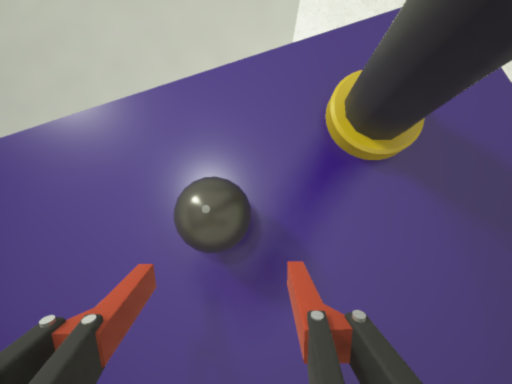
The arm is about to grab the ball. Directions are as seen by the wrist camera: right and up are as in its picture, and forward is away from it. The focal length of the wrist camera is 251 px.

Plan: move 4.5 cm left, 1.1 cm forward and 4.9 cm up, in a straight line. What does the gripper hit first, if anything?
Nothing

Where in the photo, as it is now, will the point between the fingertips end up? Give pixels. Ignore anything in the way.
(146, 185)

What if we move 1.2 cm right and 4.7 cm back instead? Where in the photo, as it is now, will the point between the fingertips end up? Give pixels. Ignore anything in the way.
(237, 317)

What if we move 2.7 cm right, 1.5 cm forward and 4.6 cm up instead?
(268, 190)

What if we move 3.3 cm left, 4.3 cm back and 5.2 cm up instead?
(116, 173)

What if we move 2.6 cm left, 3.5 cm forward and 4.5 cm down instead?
(190, 323)

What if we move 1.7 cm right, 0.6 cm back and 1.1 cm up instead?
(251, 257)

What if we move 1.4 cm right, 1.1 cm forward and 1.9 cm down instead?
(246, 301)

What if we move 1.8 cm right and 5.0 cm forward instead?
(255, 253)
